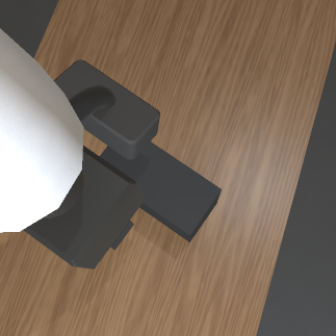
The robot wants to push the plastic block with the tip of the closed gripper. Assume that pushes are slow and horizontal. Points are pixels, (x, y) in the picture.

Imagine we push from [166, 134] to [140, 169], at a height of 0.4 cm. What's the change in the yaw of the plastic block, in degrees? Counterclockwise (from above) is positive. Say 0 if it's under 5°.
16
